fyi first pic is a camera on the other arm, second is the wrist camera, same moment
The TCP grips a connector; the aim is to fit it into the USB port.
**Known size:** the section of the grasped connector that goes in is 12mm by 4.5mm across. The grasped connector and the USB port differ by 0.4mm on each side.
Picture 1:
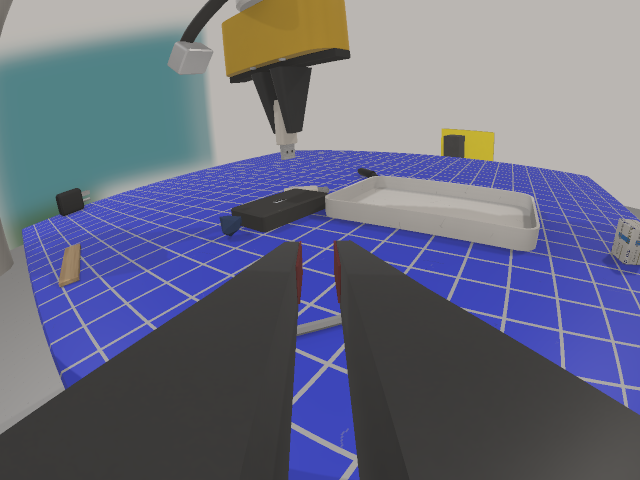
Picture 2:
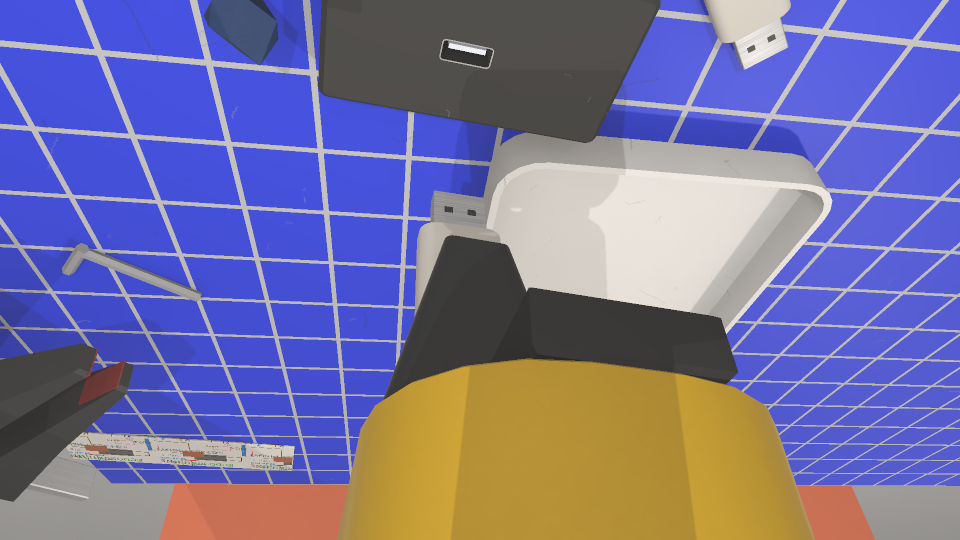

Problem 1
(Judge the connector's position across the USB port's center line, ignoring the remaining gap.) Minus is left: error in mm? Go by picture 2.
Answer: -3.6 mm
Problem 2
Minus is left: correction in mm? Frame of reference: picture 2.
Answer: 3.6 mm
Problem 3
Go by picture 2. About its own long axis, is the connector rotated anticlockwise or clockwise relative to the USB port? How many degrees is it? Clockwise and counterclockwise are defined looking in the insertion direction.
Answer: 0°
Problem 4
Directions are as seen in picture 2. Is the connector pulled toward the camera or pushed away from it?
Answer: pushed
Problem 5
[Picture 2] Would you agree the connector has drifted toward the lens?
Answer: No
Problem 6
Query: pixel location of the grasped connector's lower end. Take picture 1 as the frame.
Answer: (288,158)
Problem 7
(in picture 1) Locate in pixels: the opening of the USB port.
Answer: (279,200)
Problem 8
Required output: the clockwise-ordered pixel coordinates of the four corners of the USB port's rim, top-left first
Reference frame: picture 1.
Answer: (271,202), (282,198), (286,199), (275,203)
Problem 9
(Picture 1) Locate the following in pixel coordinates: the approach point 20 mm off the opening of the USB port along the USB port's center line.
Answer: (277,178)
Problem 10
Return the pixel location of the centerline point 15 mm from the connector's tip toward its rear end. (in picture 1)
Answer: (286,140)
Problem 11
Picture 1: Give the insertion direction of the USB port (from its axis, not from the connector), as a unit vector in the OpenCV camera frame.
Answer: [0.06, 0.92, 0.38]
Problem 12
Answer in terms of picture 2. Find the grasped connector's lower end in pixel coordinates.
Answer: (457,200)
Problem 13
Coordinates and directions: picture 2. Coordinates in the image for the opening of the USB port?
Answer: (466,54)
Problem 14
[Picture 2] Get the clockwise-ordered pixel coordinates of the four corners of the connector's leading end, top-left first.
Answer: (434,189), (484,197), (480,210), (430,203)
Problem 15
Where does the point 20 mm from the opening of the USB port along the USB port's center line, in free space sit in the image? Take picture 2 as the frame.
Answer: (469,100)
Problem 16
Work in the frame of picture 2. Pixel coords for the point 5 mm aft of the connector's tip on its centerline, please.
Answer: (458,215)
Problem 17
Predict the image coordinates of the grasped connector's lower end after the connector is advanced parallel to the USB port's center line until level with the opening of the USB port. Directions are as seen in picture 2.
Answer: (454,105)
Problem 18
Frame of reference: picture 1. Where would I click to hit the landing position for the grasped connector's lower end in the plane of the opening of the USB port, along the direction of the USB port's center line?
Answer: (292,203)
